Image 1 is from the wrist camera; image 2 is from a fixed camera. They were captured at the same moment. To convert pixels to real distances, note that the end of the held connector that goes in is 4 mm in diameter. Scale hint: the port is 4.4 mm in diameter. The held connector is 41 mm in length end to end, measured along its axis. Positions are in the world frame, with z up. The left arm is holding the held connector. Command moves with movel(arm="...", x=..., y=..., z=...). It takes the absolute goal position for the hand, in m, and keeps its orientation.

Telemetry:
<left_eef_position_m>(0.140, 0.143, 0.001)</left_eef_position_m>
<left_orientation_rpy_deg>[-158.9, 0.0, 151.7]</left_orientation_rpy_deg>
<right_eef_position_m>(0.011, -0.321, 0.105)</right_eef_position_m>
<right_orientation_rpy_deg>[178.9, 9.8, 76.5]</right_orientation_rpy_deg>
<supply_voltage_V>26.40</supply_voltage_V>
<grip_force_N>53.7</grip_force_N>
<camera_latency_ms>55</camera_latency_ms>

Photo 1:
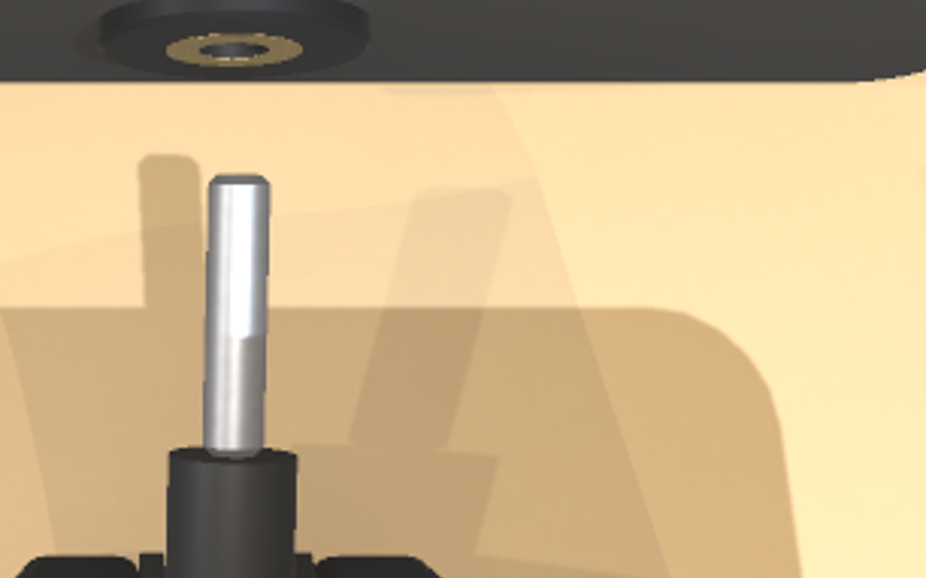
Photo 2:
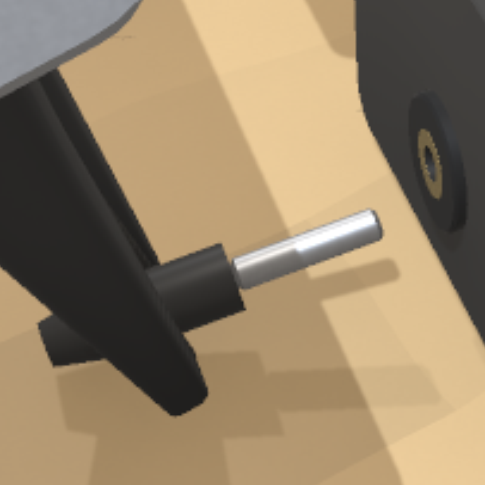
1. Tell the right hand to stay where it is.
movel(arm="right", x=0.011, y=-0.321, z=0.105)
